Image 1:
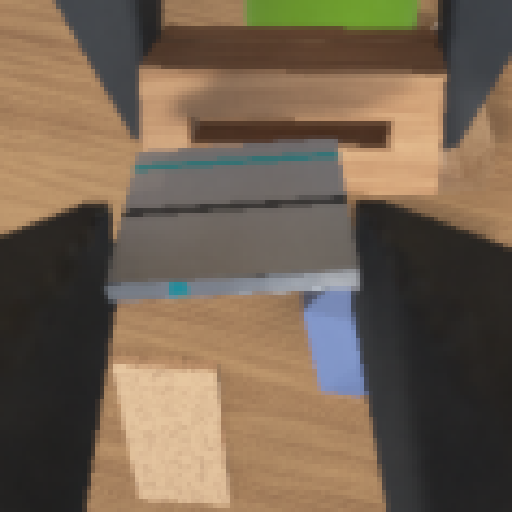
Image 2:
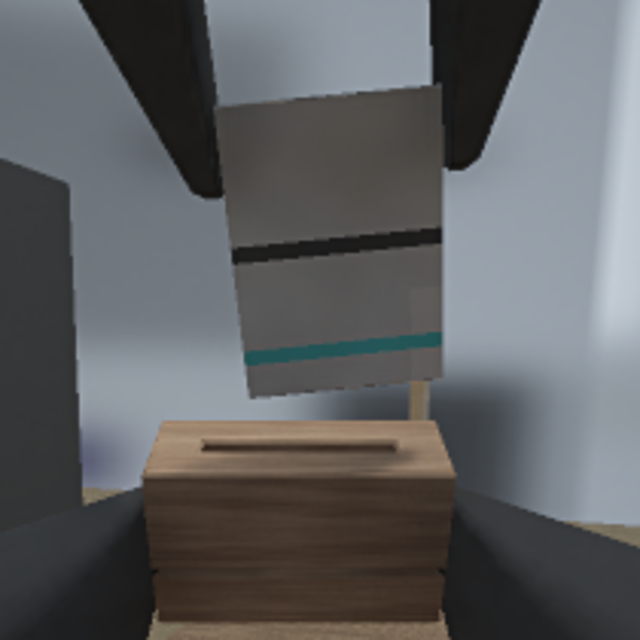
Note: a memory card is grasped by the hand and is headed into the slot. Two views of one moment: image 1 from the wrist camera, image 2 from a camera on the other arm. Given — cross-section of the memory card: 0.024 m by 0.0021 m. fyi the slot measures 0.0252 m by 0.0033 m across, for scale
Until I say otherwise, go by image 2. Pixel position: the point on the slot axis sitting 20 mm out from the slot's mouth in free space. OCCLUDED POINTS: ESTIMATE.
(298, 290)

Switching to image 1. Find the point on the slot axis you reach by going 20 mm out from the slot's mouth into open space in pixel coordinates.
(278, 194)

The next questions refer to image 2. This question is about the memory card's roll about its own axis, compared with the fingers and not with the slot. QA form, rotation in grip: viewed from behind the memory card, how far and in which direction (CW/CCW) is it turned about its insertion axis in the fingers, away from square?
4° CCW

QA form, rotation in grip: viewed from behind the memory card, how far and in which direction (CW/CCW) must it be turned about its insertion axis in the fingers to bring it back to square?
4° CW

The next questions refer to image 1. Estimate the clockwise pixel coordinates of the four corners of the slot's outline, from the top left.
(190, 119), (390, 123), (388, 148), (191, 143)

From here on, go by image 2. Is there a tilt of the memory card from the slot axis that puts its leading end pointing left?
No

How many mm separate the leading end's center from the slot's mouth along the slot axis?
8.2 mm

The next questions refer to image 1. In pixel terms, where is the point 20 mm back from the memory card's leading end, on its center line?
(234, 228)

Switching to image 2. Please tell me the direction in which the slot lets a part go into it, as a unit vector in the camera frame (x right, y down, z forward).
[0.00, 0.87, 0.50]

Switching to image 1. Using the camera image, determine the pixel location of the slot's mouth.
(289, 133)

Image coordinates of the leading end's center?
(237, 152)

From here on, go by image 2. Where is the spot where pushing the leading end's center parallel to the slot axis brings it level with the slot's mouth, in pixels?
(343, 446)

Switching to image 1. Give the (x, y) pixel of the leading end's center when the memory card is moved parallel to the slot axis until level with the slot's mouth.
(243, 129)

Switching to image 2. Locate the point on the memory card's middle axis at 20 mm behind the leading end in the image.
(334, 216)

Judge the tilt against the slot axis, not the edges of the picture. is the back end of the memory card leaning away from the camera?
yes

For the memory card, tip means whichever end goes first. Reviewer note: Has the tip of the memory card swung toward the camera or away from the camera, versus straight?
The tip has swung 3° toward the camera.

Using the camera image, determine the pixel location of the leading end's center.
(345, 387)

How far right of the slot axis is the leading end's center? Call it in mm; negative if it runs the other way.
5.8

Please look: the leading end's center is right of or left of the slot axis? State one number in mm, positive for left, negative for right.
-5.8

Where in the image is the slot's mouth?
(298, 445)

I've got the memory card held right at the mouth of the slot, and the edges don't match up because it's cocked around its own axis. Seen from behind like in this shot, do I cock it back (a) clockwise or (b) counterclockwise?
a

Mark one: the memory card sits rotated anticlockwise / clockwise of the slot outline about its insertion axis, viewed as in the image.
anticlockwise

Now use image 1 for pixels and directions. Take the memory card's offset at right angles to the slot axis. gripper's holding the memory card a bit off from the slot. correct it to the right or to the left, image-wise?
to the right

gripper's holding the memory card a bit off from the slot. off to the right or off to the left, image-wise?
to the left
